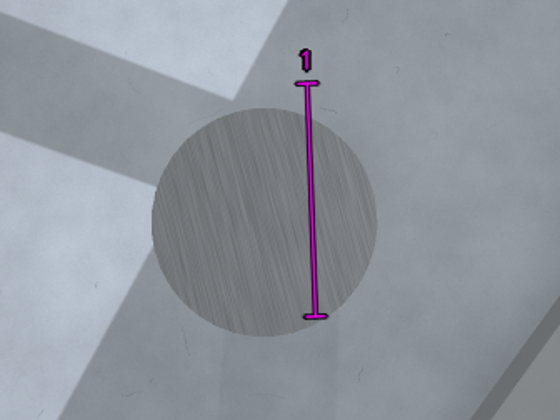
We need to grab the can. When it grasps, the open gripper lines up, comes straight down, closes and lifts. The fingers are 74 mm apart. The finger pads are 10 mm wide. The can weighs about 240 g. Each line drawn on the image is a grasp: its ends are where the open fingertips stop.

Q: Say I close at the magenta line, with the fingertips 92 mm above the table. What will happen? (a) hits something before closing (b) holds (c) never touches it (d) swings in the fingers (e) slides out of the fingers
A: b
